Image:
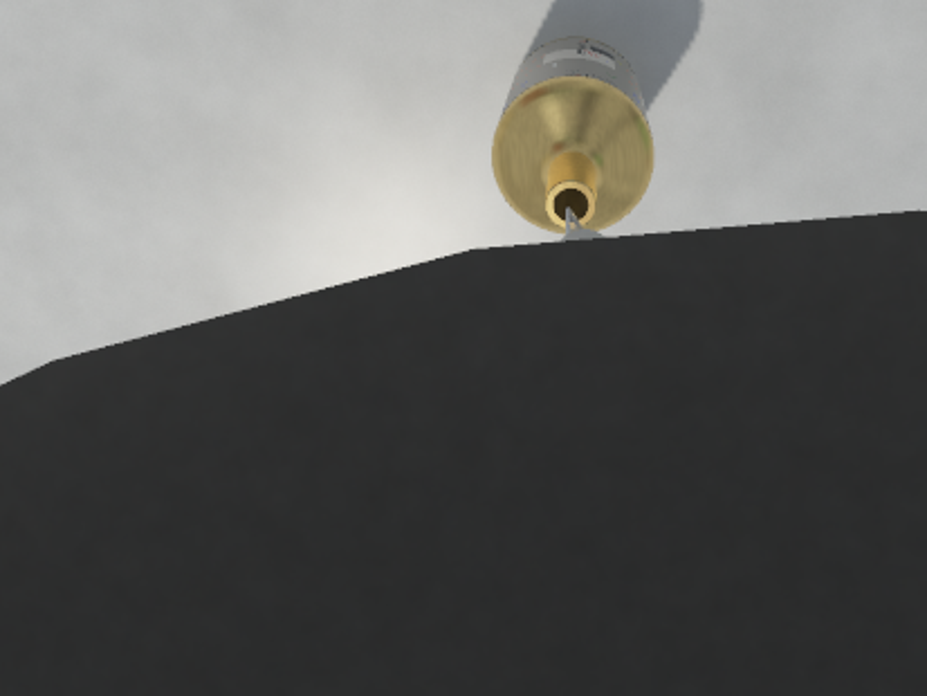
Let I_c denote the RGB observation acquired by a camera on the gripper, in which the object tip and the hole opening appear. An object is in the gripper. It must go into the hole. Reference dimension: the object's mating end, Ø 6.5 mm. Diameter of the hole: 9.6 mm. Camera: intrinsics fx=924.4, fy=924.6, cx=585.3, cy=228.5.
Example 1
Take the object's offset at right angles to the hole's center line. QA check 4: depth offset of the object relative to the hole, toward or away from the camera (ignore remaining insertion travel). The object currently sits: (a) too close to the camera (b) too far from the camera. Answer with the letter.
a
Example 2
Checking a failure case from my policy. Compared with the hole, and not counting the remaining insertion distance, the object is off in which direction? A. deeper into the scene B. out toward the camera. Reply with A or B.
B
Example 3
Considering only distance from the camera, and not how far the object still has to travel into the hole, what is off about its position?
It is too close to the camera
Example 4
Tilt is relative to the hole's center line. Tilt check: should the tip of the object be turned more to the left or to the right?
right
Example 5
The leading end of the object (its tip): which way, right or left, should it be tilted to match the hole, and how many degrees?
Right, 7°
